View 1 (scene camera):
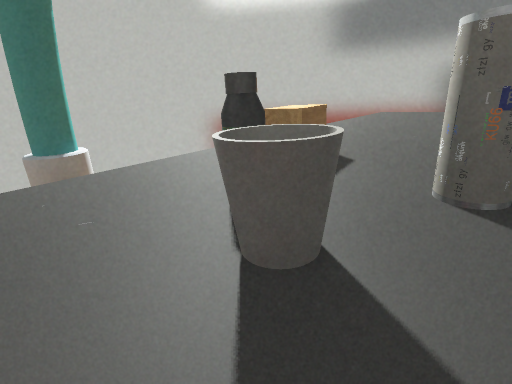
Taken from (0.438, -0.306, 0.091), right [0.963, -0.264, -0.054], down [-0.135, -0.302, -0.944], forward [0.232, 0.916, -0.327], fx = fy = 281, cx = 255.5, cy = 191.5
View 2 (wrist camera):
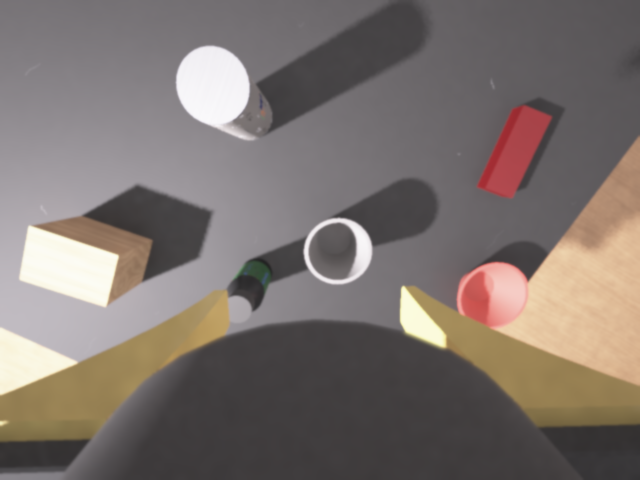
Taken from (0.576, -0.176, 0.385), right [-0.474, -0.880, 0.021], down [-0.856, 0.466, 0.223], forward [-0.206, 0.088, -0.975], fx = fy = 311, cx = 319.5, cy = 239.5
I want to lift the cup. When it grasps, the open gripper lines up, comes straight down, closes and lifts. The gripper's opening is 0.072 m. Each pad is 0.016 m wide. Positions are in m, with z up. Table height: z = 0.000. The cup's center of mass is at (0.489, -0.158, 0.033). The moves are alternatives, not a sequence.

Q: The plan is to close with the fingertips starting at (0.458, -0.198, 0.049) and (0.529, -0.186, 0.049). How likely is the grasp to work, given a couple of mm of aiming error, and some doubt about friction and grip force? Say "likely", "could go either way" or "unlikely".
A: unlikely

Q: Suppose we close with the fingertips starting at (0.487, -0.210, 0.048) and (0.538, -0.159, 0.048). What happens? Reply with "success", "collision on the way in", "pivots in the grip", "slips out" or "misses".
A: slips out
